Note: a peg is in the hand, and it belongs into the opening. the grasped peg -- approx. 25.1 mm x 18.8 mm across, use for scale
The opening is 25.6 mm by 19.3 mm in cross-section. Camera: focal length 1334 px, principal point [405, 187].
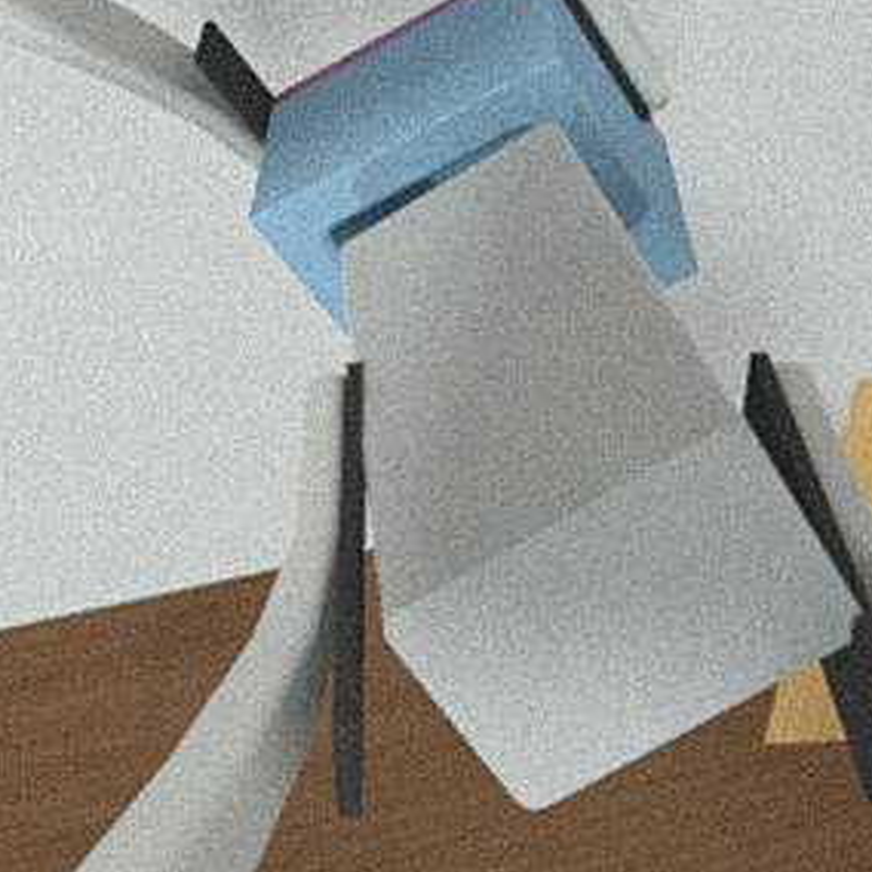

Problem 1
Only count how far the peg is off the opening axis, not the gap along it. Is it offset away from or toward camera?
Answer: Toward

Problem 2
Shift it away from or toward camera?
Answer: Away

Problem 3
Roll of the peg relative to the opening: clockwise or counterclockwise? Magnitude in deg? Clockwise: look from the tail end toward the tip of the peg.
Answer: 1.3° clockwise

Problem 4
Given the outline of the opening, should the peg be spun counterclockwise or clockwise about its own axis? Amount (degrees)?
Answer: 1.3° counterclockwise

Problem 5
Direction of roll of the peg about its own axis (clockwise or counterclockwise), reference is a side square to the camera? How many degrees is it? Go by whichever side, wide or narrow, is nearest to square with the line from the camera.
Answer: 11.8° counterclockwise

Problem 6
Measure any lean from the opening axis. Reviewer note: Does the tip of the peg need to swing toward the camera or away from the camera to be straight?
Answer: The tip needs to swing 12.0° toward the camera.

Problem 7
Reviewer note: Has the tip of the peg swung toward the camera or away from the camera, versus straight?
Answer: The tip has swung 12.0° away from the camera.

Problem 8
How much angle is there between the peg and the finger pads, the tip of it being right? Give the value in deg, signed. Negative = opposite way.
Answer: -4.7

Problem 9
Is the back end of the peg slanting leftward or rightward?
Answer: It slants rightward.

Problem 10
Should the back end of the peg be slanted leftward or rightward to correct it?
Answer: It should be slanted leftward.

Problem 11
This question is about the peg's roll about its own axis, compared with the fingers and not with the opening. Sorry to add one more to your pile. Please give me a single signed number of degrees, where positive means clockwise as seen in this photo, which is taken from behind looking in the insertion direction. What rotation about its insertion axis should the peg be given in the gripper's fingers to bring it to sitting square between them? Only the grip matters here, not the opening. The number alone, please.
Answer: 30.5

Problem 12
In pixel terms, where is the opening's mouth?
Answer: [474, 248]

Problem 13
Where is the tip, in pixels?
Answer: [491, 257]

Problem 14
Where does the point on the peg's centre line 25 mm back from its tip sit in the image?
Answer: [537, 382]

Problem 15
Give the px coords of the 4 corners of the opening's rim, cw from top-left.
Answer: [322, 236], [535, 126], [626, 260], [421, 356]

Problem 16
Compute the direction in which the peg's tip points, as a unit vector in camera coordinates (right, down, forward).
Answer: [-0.09, -0.36, 0.93]

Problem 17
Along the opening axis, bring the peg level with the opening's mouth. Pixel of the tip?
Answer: [489, 220]

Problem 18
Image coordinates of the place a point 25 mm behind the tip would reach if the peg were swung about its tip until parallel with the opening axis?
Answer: [497, 435]
